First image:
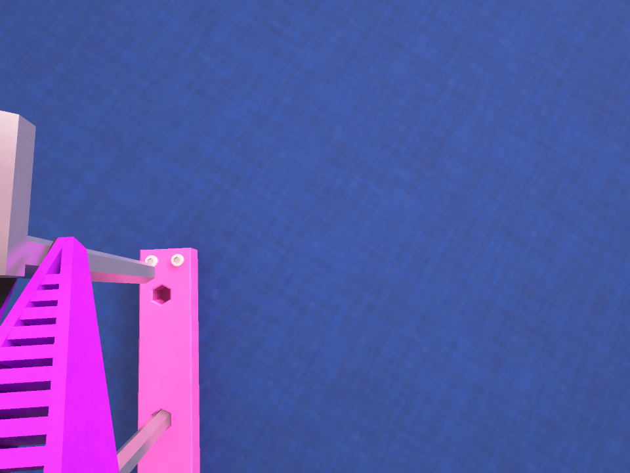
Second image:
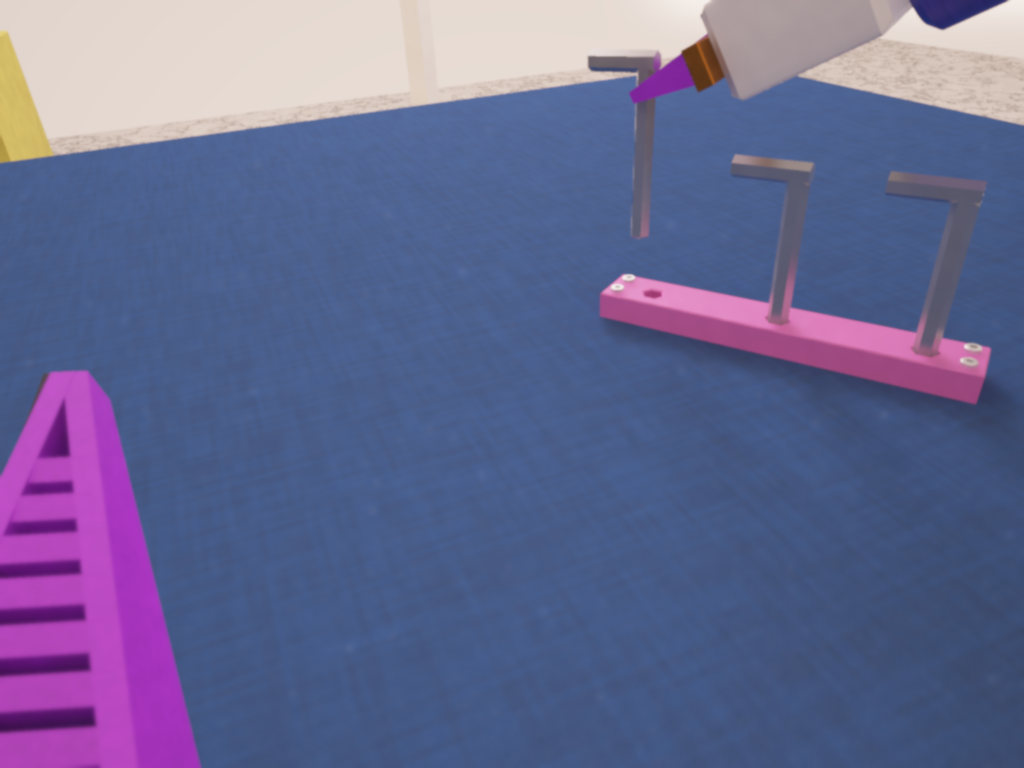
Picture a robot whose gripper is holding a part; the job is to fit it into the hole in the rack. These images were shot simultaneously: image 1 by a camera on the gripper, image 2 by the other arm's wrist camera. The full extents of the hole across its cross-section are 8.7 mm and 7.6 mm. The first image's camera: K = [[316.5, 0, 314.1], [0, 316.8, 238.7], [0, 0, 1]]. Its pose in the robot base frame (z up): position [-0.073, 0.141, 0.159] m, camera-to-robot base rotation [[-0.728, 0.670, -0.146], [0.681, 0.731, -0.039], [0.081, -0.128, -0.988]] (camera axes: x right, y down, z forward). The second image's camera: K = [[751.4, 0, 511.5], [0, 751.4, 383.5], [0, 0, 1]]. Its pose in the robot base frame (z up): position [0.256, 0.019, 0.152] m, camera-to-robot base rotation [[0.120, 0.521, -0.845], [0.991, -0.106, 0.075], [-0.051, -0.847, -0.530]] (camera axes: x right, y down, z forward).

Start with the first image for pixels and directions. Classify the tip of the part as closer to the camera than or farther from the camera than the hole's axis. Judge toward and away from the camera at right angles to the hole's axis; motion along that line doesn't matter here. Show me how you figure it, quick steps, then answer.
The first image: tip at (145, 273), hole at (161, 294)
The second image: tip at (639, 236), hole at (653, 293)
Let g be the gap along the axis, d the offset away from the first image's camera, and s the offset downward in the first image
s ≈ -9.0 mm
In the first image it looks 4.8 mm out along the axis: 0.36 g + 0.93 d + 0.07 s = 4.8
In the second image it looks 23.7 mm out along the axis: 0.9 g - 0.39 d - 0.17 s = 23.7
Solving: g = 23.3 mm, d = -3.2 mm
Answer: Closer
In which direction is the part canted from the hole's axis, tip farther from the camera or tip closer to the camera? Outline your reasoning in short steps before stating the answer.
If it were straight, the part would be seen about 23° from end-on
It's seen about 20° from end-on
Its back end leans 23 - 20 = 3° closer to the camera, so its tip points farther from the camera
Answer: Farther
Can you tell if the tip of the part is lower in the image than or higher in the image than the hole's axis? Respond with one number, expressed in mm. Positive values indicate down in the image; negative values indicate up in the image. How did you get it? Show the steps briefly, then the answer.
Tip at (145, 273), hole at (161, 294)
Gap along the axis ≈ 23.2 mm
Pushed straight in, it lands at (168, 274)
Its miss has a component of 20.5 px up in the image
Scale that way ≈ 2.27 px/mm
Offset = 20.5 / 2.27 = 9.0 mm
Answer: -9.0
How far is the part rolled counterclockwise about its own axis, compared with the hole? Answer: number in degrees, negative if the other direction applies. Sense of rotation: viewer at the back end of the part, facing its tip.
0
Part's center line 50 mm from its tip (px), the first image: (60, 261)
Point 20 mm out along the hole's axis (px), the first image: (140, 297)
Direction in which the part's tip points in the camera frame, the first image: [-0.15, 0.16, 0.98]
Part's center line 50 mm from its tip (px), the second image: (645, 110)
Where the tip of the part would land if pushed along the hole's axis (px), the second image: (637, 286)
